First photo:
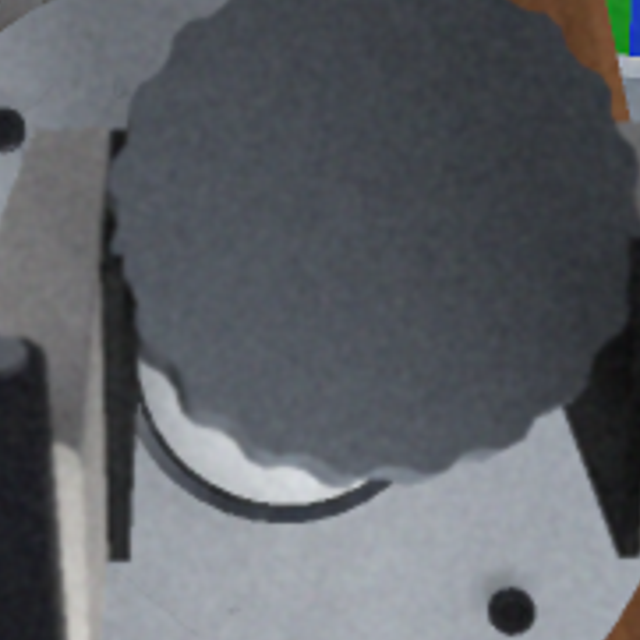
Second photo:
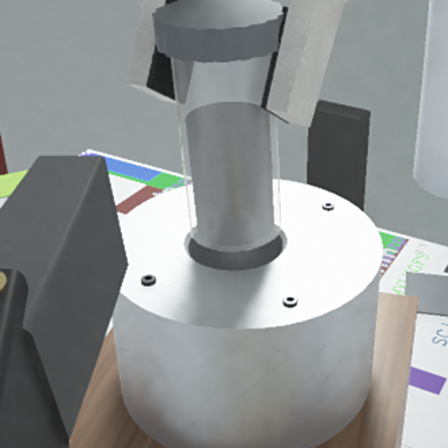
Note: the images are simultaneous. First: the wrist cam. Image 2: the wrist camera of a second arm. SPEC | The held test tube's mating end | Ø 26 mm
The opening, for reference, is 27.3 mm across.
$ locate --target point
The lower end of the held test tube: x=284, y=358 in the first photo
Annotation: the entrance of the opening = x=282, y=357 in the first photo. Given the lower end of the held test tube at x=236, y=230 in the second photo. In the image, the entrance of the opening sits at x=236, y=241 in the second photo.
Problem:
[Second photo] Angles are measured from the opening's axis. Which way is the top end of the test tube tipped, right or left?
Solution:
It's tipped left.
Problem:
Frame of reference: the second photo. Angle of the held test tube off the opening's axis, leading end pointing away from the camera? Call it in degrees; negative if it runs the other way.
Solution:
-1
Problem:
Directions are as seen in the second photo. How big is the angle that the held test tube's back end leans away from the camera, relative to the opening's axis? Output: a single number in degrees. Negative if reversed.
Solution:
1
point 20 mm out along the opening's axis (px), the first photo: x=292, y=322
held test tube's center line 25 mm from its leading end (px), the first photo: x=313, y=311
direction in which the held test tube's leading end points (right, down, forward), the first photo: [-0.03, 0.21, 0.98]
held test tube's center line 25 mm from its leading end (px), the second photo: x=230, y=150
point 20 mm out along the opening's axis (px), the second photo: x=234, y=179
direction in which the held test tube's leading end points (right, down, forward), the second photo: [0.00, 0.88, 0.48]
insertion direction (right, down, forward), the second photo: [-0.04, 0.87, 0.49]
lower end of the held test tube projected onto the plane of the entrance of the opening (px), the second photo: x=236, y=240
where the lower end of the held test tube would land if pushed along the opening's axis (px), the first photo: x=282, y=363
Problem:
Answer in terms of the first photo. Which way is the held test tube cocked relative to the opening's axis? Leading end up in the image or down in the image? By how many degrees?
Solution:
0°
